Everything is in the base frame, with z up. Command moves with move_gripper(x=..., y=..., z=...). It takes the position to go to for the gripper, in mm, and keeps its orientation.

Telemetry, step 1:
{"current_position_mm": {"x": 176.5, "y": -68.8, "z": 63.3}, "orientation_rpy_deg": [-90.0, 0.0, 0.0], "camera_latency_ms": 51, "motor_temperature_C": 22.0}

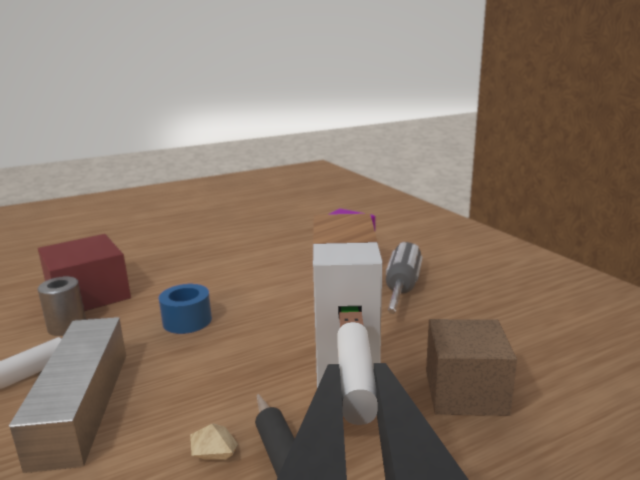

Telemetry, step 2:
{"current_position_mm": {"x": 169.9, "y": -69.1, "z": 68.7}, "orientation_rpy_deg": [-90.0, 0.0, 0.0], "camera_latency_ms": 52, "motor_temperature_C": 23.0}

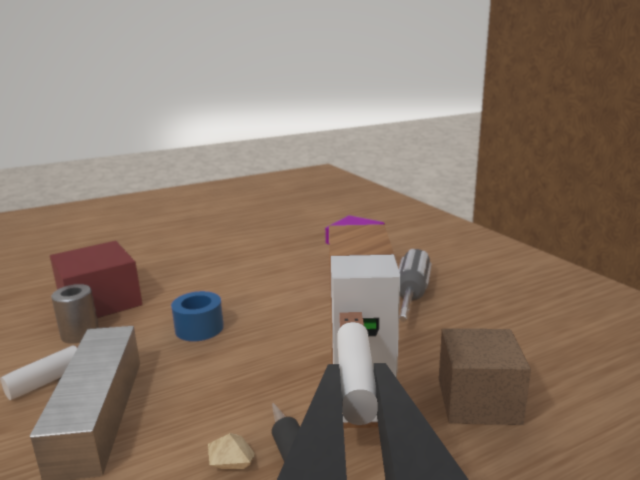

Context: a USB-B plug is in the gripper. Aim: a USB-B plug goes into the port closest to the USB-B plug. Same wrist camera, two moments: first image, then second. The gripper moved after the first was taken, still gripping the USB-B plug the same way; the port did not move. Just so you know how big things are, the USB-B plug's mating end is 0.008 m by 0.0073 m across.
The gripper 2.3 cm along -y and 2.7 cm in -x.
move_gripper(x=142.9, y=-92.1, z=68.7)

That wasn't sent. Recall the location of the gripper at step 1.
{"x": 176.5, "y": -68.8, "z": 63.3}

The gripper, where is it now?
{"x": 169.9, "y": -69.1, "z": 68.7}
